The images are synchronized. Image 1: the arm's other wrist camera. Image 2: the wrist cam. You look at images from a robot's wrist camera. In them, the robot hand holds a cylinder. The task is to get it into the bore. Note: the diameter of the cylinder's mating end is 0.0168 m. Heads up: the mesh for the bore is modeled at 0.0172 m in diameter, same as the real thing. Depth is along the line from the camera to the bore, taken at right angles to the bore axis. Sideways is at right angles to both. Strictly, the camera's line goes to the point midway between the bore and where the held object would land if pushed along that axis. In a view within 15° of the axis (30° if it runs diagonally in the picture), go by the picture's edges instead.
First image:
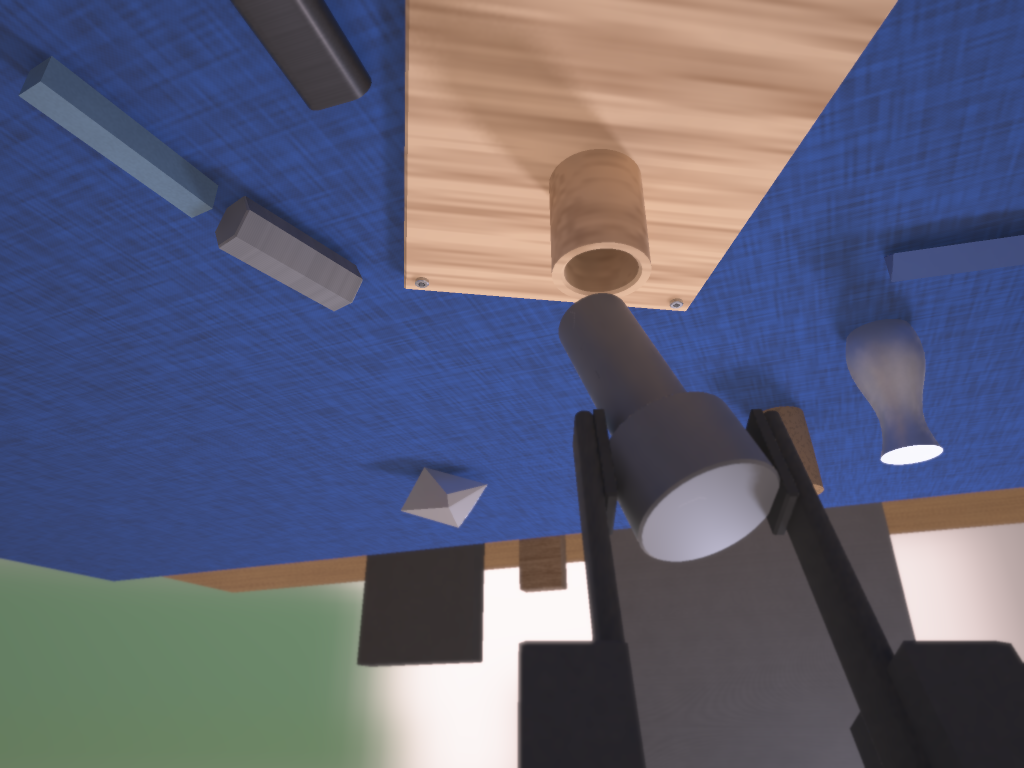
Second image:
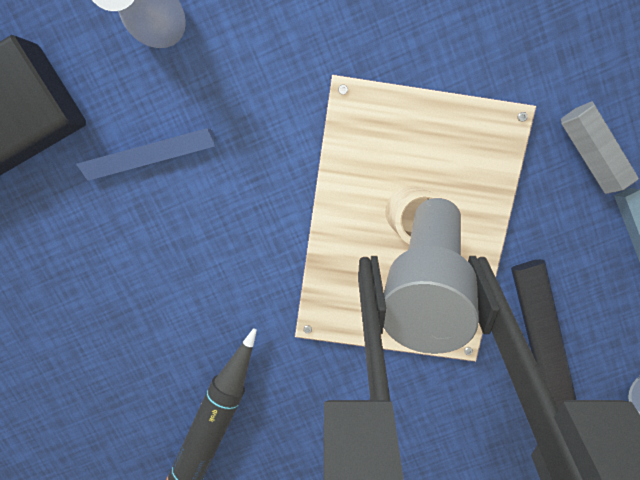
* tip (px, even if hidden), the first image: (591, 321)
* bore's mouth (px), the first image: (601, 273)
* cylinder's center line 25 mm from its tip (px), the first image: (635, 392)
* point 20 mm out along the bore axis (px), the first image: (606, 349)
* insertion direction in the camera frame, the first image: [0.00, -0.89, 0.45]
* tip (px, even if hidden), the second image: (437, 216)
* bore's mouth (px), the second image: (423, 219)
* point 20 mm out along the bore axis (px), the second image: (437, 228)
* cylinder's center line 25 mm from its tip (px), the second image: (434, 253)
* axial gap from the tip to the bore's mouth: 10.9 mm
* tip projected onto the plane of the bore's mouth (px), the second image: (430, 212)
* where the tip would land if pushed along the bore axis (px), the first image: (589, 281)
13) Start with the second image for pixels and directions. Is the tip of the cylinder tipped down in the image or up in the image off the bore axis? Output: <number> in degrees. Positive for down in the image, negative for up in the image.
-27
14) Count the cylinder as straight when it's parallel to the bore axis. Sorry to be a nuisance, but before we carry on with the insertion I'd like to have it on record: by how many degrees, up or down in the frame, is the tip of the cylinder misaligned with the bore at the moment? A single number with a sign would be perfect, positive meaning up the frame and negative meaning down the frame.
+27°
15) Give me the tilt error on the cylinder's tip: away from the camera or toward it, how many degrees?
Away from the camera, 3°
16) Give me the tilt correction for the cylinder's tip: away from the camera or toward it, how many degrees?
Toward the camera, 3°
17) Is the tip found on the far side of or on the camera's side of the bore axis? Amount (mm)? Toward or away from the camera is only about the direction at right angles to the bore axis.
0.6 mm to the far side
